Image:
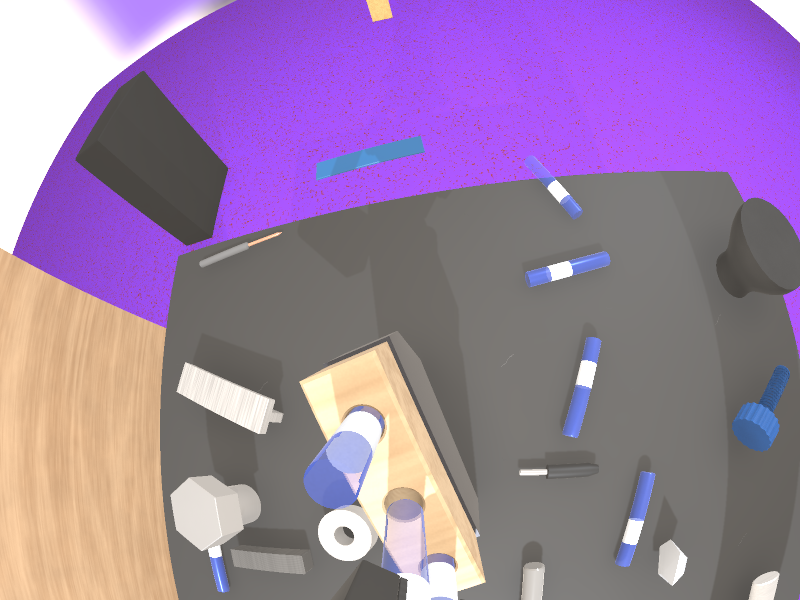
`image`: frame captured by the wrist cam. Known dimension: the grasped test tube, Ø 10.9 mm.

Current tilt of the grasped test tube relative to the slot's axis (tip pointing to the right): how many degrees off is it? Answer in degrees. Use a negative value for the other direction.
-3
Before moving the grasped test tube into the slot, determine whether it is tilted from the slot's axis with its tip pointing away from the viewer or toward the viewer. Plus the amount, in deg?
Toward, 1°
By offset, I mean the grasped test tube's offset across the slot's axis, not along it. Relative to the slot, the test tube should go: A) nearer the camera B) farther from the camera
A
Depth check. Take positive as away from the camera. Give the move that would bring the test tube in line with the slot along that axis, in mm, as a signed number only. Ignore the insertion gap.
-1.2
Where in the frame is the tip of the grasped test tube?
[405, 512]
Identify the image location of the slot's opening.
[403, 505]
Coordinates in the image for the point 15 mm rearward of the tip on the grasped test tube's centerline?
[404, 542]
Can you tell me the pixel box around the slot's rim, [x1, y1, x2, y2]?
[383, 489, 423, 521]
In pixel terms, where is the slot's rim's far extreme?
[401, 520]
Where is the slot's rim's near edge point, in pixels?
[405, 489]
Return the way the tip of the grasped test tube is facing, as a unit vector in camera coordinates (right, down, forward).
[0.00, -0.01, 1.00]
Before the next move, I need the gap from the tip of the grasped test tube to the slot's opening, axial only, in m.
0.0021 m
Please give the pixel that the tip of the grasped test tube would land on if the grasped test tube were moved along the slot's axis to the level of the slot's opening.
[405, 508]
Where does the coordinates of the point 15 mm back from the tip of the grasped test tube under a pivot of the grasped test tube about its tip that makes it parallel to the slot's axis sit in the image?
[401, 541]
